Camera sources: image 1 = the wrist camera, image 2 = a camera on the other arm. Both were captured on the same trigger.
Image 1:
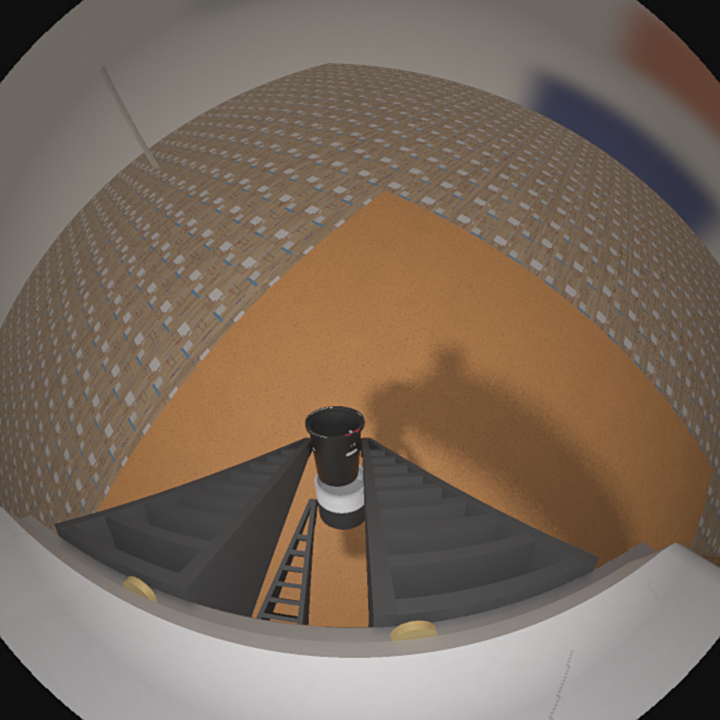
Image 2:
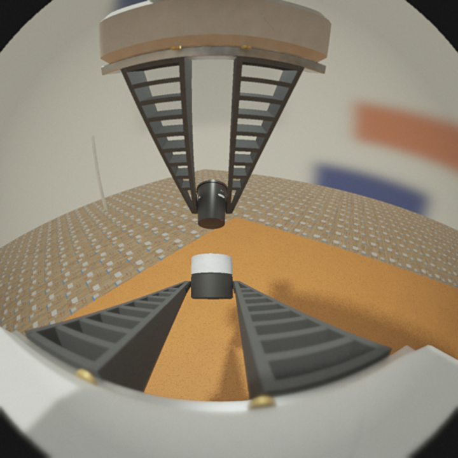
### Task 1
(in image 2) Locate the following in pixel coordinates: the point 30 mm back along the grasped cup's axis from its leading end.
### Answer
(212, 193)
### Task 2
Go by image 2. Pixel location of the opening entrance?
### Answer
(211, 258)
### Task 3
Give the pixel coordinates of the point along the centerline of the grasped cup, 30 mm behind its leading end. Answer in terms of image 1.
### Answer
(335, 426)
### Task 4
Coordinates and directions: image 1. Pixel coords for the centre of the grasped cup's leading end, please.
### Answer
(337, 472)
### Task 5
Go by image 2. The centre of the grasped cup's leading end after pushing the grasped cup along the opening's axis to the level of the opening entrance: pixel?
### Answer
(210, 252)
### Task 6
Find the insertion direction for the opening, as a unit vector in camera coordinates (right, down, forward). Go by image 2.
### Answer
[0.02, 0.92, -0.39]
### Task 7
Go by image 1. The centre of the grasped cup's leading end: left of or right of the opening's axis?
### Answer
Left
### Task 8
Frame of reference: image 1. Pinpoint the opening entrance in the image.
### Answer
(341, 478)
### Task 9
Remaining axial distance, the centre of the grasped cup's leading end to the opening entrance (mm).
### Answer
23.8 mm
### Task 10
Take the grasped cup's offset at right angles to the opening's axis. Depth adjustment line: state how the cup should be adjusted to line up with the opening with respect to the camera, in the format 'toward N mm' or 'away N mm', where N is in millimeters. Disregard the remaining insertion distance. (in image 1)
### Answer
away 20.5 mm
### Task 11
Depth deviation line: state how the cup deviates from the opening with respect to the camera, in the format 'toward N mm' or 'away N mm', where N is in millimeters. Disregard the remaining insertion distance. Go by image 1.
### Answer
toward 20.5 mm
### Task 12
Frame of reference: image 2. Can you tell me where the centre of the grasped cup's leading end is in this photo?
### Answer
(211, 223)
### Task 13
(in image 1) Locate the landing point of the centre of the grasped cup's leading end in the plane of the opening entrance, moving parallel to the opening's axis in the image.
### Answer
(340, 501)
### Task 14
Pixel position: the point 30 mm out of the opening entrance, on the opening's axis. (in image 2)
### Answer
(212, 227)
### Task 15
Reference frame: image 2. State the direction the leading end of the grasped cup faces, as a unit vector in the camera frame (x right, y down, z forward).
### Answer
[0.02, 0.92, -0.39]
